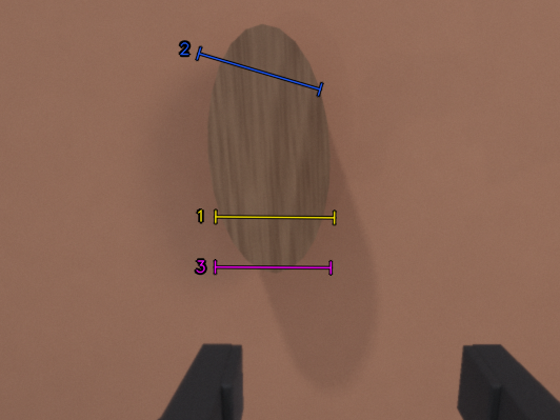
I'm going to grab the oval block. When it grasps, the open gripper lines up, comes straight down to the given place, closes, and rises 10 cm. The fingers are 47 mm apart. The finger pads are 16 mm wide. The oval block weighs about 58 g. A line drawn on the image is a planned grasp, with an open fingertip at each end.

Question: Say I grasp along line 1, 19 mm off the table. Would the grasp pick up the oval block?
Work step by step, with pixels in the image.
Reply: Open fingertips: (215, 216) and (334, 217)
Way in: clear.
The fingers overlap it by 14 mm from their tips.
Width at the pads: 38 mm
Once gripped, the pads press on it about 10° from head-on.
Weight: about 58 g
Center of mass: (271, 152), 25 mm horizontally from the middle of where it's gripped
The pads can hold that.
Answer: Yes
